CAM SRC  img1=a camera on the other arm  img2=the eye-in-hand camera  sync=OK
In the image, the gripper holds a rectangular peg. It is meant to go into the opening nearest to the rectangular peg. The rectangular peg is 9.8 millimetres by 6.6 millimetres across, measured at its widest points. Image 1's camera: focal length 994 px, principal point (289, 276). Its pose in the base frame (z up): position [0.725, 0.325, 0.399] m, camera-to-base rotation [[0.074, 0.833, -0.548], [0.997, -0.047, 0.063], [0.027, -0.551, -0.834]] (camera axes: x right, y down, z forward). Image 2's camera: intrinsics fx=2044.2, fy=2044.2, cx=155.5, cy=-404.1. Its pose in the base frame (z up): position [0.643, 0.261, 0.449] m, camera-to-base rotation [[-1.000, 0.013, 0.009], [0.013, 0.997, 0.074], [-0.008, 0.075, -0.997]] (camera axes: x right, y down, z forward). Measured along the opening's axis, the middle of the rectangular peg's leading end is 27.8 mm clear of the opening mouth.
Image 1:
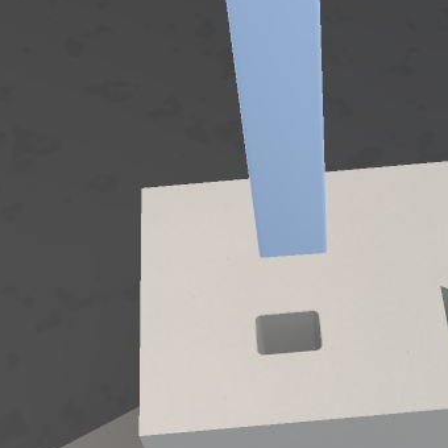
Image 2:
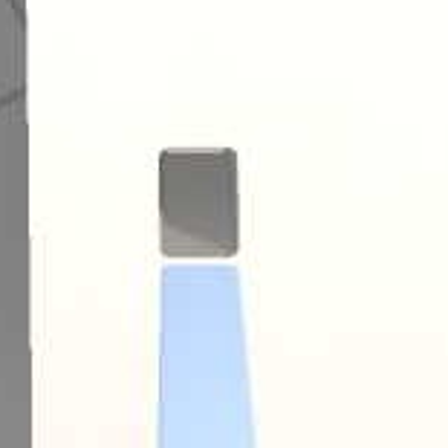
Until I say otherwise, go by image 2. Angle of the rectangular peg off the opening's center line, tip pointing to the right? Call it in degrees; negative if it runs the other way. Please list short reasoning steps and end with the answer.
Tip at (200, 322)
20 mm back along its center line: (203, 418)
If it were straight, that would be at (203, 418)
The difference has a component of 0.0 px to the left
At about 13.4 px/mm, that's 0.0 / 13.4 = 0.0 mm
Its rear end leans asin(0.0 / 20) = 0° that way
Answer: 0
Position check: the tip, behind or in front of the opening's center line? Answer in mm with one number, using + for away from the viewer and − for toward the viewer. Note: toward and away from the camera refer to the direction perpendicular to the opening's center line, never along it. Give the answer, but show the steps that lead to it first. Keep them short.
Image 2: tip at (200, 322), opening at (198, 203)
Image 1: tip at (291, 236), opening at (288, 332)
Let g be the gap along the axis, d the offset away from image 2's camera, and s the offset to the right in image 2
s ≈ -0.3 mm
In image 2 it looks 9.7 mm out along the axis: 0.28 g + 0.96 d = 9.7
In image 1 it looks 13.7 mm out along the axis: 0.5 g + 0.01 d + 0.87 s = 13.7
Solving: g = 27.9 mm, d = 2.0 mm
Answer: 2.0
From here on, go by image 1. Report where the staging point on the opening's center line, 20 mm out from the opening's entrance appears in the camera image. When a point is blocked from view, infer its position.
(282, 266)
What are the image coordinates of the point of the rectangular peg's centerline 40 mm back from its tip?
(275, 28)
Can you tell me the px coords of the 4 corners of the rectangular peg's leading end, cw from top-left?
(257, 220), (323, 215), (327, 252), (259, 258)
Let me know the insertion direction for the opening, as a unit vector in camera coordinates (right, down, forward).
[0.05, 0.55, 0.84]
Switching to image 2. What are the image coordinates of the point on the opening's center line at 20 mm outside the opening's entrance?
(201, 270)
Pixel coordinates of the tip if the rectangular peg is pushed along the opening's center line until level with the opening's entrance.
(196, 221)
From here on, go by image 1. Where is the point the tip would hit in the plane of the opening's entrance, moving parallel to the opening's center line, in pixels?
(299, 332)
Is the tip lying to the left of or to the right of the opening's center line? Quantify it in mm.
right, 1.8 mm
